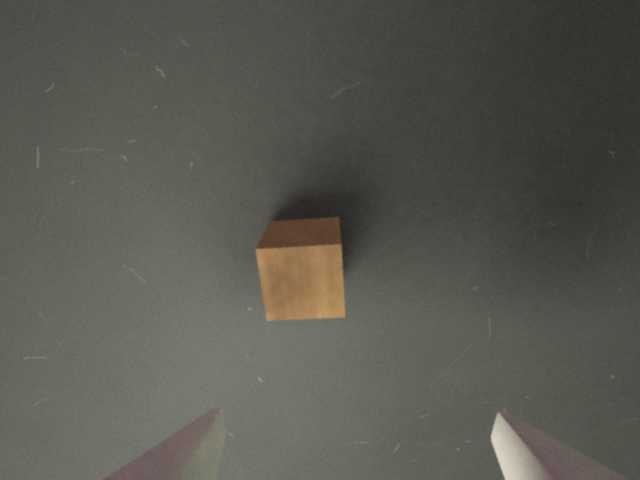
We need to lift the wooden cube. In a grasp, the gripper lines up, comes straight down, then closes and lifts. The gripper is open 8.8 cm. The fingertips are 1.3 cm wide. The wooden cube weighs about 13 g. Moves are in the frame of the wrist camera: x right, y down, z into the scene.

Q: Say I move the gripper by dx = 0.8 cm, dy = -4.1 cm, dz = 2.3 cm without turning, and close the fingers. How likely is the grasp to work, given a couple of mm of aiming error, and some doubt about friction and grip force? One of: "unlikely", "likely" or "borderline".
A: likely
